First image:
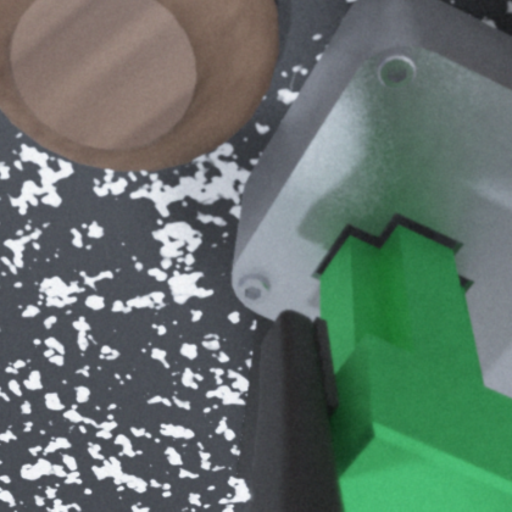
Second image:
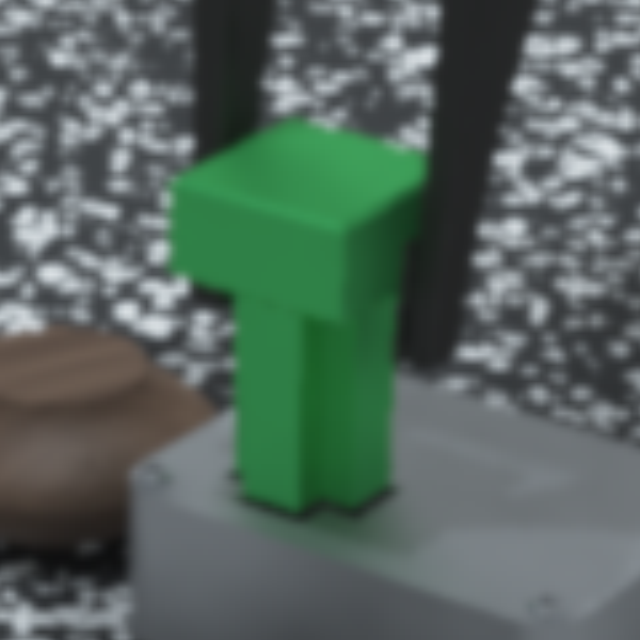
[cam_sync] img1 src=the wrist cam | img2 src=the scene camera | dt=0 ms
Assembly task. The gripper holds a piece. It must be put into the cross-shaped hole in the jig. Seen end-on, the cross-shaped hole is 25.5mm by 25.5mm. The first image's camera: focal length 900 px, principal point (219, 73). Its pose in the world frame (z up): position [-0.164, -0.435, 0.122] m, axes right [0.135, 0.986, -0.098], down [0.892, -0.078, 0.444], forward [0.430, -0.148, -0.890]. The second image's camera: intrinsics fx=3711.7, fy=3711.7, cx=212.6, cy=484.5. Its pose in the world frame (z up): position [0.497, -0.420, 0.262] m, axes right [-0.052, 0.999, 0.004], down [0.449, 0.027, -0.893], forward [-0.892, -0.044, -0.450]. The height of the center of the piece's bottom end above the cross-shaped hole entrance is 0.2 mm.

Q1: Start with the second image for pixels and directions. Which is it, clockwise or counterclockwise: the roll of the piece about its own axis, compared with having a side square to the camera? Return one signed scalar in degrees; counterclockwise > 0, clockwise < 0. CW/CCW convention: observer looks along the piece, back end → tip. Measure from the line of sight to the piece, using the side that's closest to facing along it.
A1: -35
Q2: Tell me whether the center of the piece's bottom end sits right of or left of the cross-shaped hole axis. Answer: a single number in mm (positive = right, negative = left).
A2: -0.2
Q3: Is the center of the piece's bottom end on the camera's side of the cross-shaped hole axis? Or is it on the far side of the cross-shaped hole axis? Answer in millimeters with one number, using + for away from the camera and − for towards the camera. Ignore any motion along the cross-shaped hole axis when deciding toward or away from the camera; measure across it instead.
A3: 0.2
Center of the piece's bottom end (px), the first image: (391, 279)
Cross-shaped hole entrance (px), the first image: (392, 279)
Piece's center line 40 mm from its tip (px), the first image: (409, 455)
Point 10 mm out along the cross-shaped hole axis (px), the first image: (396, 315)
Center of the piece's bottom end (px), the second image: (312, 480)
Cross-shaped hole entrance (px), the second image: (313, 482)
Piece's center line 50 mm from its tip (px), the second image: (316, 201)
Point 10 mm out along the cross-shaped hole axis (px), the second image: (314, 428)
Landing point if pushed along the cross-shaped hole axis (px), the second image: (312, 481)
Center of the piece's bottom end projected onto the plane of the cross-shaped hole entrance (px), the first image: (391, 278)
